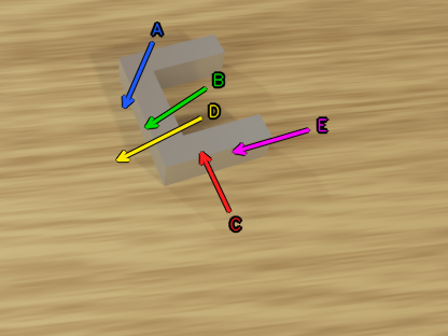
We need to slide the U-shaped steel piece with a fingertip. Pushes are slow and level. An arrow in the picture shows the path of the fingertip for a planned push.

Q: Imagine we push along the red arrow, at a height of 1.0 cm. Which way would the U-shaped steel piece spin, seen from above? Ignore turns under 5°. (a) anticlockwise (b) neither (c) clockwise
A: b
